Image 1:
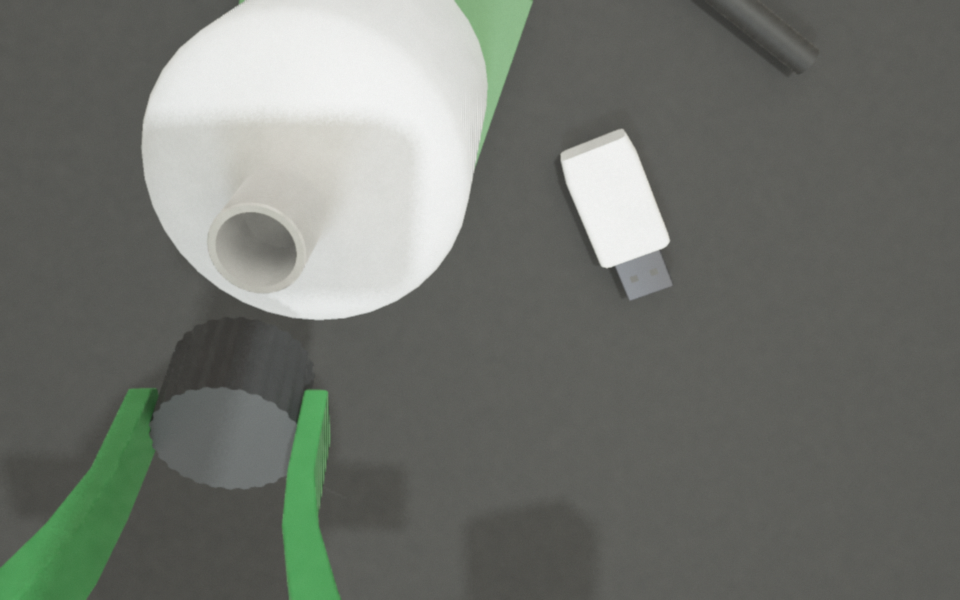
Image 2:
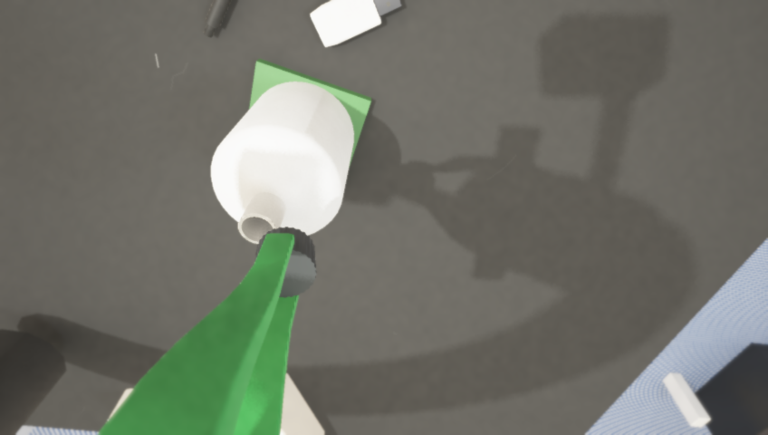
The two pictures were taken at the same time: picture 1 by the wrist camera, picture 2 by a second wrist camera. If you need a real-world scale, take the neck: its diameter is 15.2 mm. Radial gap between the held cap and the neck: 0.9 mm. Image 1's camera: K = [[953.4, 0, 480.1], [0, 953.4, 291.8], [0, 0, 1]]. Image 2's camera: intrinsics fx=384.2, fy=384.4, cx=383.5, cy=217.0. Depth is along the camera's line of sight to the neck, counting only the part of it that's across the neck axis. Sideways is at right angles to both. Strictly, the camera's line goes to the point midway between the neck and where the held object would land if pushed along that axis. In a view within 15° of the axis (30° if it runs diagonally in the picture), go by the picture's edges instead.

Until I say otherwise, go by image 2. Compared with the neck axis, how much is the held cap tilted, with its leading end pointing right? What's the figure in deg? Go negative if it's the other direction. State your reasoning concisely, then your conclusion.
Leading end at (286, 250)
10 mm back along its center line: (285, 267)
If it were straight, that would be at (279, 269)
The difference has a component of 4.6 px right
At about 2.96 px/mm, that's 4.6 / 2.96 = 1.6 mm
Its tail end leans asin(1.6 / 10) = 9° that way, so its leading end points left
So: -9
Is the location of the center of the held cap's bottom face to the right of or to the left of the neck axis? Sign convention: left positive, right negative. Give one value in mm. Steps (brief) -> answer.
Leading end at (286, 250), neck at (257, 229)
Gap along the axis ≈ 11.8 mm
Pushed straight on, it lands at (293, 230)
Its miss has a component of 33.3 px right
Scale that way ≈ 2.64 px/mm
Offset = 33.3 / 2.64 = 12.6 mm
So: -12.6
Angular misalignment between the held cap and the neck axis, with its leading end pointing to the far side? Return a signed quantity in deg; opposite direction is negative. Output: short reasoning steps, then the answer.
Leading end at (286, 250)
10 mm back along its center line: (285, 267)
If it were straight, that would be at (279, 269)
The difference has a component of 3.4 px to the near side
At about 2.09 px/mm, that's 3.4 / 2.09 = 1.6 mm
Its tail end leans asin(1.6 / 10) = 9° that way, so its leading end points to the far side
So: 9
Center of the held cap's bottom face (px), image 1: (244, 369)
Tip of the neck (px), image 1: (256, 250)
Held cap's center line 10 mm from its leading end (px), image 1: (231, 419)
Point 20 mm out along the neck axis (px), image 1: (215, 313)
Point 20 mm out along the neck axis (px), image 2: (241, 264)
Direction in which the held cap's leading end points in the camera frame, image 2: [-0.19, -0.51, 0.84]
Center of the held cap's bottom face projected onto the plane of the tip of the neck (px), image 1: (265, 330)
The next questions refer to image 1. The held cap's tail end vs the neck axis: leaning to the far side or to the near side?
Far side
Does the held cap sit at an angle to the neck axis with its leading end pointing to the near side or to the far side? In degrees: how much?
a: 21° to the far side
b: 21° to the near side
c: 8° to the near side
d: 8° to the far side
c
